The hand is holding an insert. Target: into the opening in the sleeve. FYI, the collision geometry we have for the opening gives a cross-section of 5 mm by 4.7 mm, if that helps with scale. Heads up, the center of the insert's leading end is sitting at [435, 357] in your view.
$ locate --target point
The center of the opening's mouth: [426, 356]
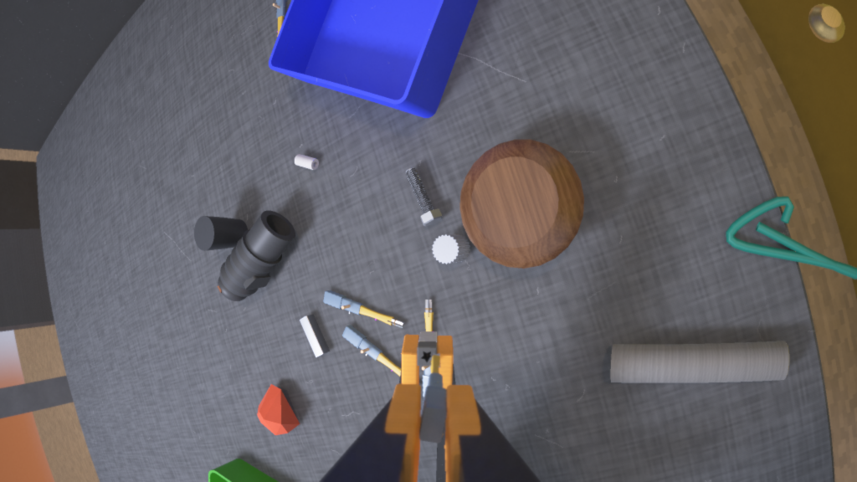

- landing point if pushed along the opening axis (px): [435, 356]
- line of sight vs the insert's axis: 14°

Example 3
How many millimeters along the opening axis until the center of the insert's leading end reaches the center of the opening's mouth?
Hard to tell when looking along the axis: roughly 0 to 13 mm. A side view would settle it.
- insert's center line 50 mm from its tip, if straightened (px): [434, 401]
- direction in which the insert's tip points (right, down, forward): [0.02, -0.01, 1.00]
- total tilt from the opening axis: 0°
